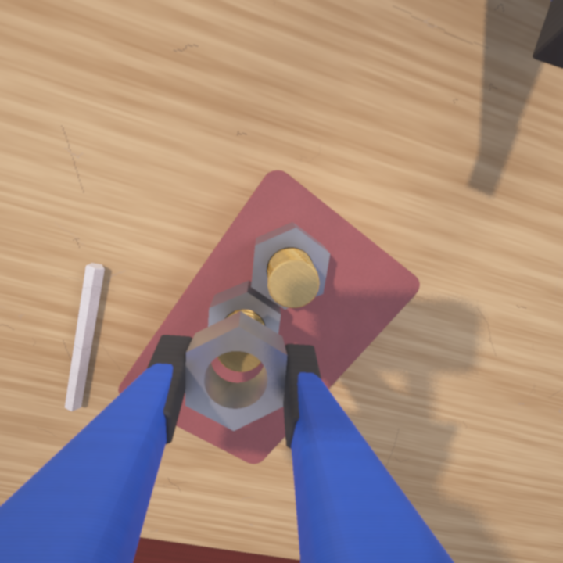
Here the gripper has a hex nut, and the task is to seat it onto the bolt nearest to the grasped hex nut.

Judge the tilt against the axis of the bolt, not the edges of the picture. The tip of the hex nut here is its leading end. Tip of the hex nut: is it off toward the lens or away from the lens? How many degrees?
Away from the lens, 7.4°

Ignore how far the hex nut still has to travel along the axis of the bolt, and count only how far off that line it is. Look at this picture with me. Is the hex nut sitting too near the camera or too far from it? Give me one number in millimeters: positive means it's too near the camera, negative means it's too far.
+1.4 mm
